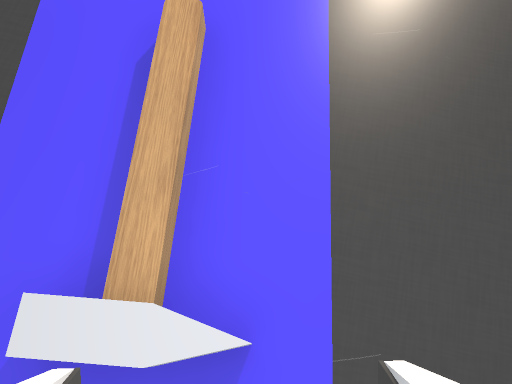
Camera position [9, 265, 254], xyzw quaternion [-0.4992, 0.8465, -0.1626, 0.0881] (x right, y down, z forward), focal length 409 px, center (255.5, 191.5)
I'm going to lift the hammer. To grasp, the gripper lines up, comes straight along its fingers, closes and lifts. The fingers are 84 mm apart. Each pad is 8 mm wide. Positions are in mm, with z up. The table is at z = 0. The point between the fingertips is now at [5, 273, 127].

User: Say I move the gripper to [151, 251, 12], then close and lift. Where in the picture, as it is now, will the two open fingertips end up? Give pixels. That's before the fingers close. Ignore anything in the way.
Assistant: [101, 141] and [227, 140]

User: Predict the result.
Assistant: It swings in the fingers, since they grip too far from its center of mass.

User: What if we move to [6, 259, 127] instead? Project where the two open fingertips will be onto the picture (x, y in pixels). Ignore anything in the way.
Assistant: [124, 354] and [413, 347]
